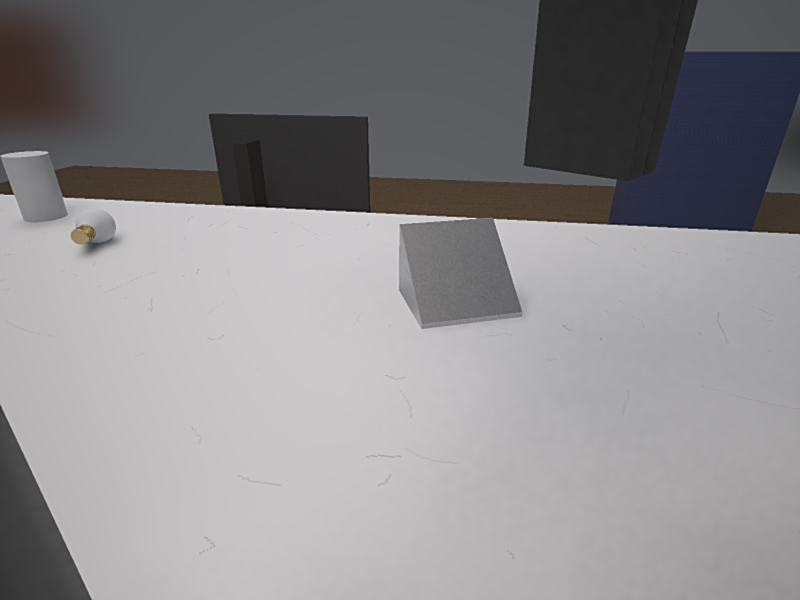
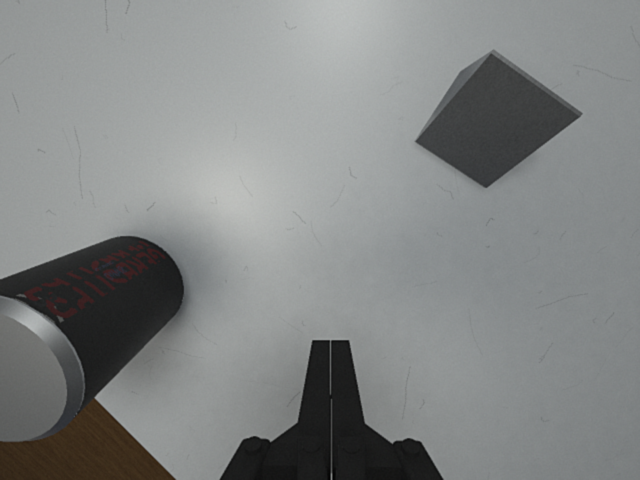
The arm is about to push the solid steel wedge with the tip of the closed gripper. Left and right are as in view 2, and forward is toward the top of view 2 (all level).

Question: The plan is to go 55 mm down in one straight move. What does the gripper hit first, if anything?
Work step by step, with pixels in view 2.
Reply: Path of the gripper's tip: (330, 364) to (330, 307)
Height above the table: 103 mm to 48 mm
Nothing is in the way.
Answer: Nothing
